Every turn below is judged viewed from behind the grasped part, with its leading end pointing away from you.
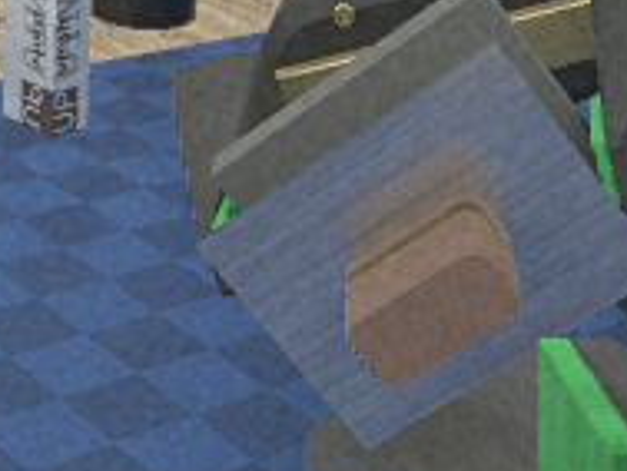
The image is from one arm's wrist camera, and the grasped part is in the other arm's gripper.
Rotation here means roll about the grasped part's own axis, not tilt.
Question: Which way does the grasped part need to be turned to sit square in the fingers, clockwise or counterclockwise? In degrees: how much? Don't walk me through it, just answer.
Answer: 20° counterclockwise

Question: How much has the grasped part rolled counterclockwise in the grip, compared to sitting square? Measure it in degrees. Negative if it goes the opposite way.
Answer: -20
